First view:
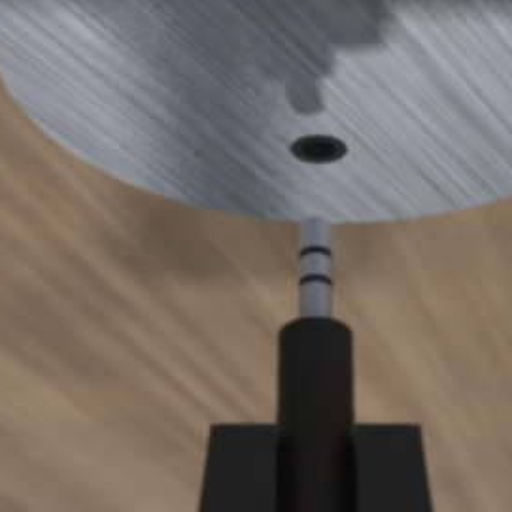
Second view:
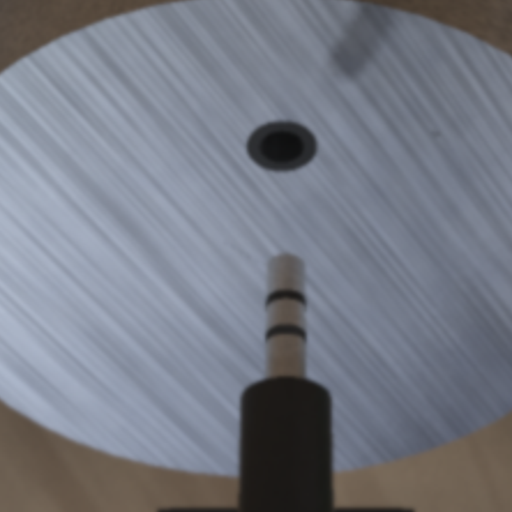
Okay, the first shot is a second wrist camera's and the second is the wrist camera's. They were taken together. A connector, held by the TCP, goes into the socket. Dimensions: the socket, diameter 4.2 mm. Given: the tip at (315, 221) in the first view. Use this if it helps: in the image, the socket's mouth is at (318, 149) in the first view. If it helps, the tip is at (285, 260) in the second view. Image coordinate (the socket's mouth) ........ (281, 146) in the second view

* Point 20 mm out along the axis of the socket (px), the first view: (316, 310)
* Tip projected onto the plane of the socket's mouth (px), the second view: (284, 171)

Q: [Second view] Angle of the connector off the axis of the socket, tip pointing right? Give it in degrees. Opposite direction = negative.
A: +1

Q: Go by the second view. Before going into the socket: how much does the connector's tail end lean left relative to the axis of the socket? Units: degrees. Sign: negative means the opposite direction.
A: +1

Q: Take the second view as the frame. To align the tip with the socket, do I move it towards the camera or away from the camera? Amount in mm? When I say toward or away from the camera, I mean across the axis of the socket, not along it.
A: Towards, 3.3 mm
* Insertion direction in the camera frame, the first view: [0.01, -0.83, 0.56]

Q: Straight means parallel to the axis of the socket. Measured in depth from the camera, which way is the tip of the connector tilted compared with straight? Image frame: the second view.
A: Toward the camera

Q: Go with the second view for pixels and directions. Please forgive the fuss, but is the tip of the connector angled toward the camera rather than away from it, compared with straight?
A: Yes
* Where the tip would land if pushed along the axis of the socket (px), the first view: (316, 134)
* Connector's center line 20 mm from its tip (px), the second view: (286, 465)
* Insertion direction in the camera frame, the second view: [-0.01, -0.66, 0.75]
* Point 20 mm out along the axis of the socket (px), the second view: (284, 314)

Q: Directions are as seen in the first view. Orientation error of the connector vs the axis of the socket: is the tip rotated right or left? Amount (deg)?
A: Left, 1°
